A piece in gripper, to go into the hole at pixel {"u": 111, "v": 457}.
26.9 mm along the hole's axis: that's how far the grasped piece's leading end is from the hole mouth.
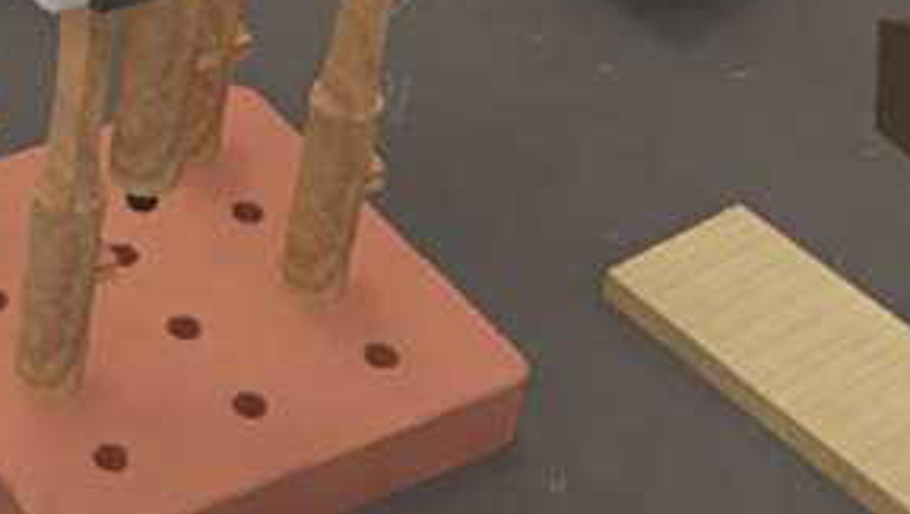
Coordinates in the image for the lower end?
(141, 202)

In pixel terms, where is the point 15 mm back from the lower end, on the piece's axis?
(154, 99)

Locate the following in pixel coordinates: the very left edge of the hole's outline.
(92, 454)

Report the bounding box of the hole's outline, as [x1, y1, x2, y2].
[92, 443, 130, 472]

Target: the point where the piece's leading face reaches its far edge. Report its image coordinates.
(142, 191)

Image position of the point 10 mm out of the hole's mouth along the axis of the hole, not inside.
(120, 396)

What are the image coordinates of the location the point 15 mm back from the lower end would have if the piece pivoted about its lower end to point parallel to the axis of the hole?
(155, 99)

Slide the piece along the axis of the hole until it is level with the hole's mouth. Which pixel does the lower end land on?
(118, 371)

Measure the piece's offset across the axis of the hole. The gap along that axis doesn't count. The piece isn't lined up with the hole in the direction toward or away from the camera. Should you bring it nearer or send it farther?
Nearer

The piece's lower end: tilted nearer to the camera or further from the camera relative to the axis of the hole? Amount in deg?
0°
